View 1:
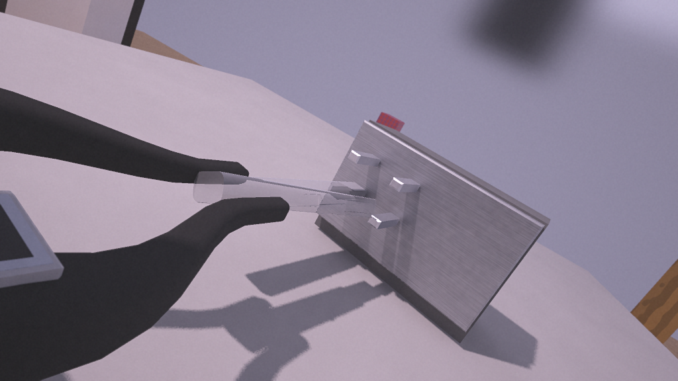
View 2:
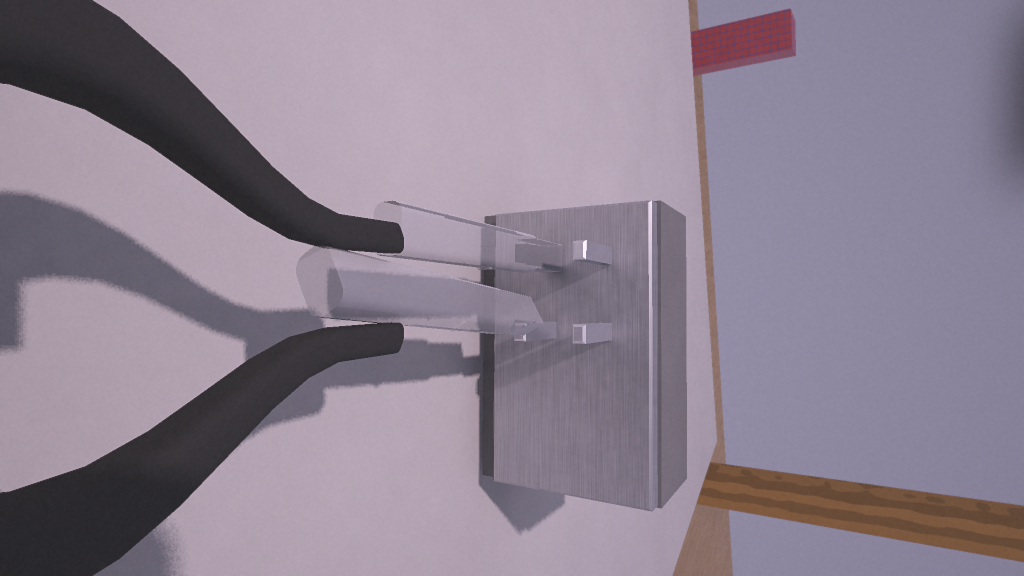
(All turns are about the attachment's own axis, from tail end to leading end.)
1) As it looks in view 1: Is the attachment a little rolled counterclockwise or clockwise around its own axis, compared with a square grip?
counterclockwise
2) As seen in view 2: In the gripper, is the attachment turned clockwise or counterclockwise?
counterclockwise
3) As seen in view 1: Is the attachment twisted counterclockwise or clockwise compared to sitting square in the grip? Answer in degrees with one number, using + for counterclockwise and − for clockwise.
30.8
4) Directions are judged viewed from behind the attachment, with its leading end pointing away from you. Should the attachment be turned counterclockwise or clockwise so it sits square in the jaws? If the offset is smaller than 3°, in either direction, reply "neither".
clockwise
